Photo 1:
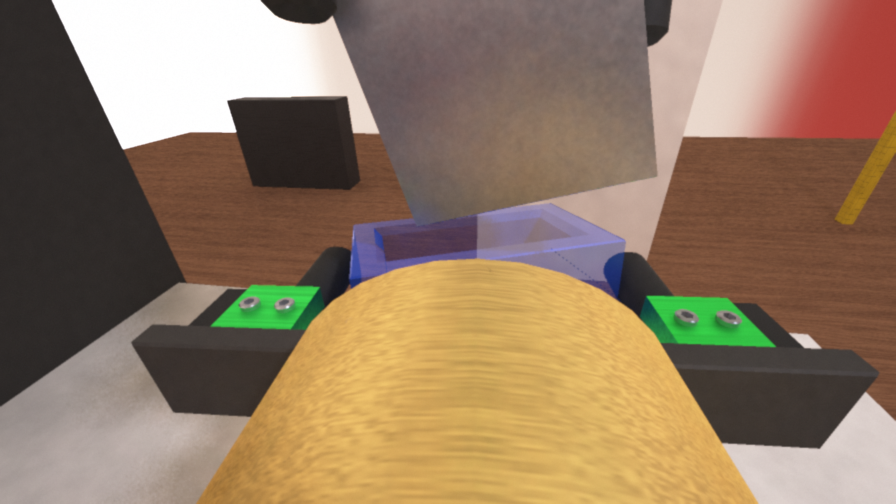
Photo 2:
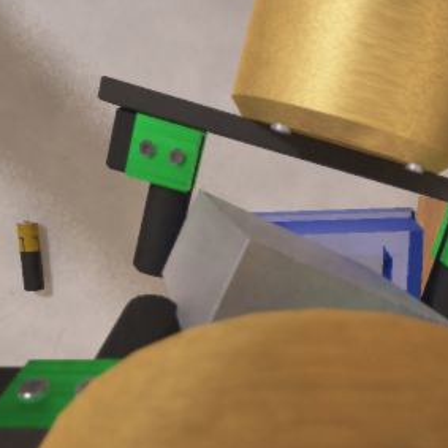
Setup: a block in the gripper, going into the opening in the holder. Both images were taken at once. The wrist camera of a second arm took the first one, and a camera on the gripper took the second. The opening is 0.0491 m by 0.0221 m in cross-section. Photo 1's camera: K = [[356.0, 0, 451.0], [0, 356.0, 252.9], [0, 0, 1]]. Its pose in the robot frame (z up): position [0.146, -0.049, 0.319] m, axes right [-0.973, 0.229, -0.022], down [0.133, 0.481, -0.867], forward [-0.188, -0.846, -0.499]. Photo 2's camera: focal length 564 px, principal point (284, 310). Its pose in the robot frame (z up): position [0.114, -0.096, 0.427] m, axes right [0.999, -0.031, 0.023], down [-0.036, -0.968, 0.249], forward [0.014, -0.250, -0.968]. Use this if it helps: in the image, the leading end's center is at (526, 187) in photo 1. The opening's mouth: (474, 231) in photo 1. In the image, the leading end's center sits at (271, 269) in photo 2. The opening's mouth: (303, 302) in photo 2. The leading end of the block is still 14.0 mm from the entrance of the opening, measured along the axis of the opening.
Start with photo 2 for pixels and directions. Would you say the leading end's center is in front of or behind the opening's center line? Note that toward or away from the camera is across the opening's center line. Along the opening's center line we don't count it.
in front
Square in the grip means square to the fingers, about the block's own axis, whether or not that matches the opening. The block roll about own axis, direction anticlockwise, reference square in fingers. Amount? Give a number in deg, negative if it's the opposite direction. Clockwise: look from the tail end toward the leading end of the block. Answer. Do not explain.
-29
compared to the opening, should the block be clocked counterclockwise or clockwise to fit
counterclockwise
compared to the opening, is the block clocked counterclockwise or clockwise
clockwise
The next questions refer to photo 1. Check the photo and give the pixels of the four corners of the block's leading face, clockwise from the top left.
(442, 193), (636, 147), (657, 176), (417, 227)
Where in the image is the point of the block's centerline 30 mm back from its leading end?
(490, 40)
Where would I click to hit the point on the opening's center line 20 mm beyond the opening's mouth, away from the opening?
(472, 155)
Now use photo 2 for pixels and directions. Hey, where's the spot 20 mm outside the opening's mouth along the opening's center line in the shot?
(307, 331)
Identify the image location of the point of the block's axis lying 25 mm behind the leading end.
(305, 305)
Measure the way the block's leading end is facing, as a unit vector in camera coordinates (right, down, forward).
[-0.30, -0.36, 0.89]
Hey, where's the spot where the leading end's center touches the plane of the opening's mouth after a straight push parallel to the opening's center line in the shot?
(271, 253)
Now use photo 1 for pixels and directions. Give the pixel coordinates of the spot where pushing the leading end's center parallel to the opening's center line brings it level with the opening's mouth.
(524, 245)
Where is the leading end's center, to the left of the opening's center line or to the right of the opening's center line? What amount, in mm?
right, 12.6 mm
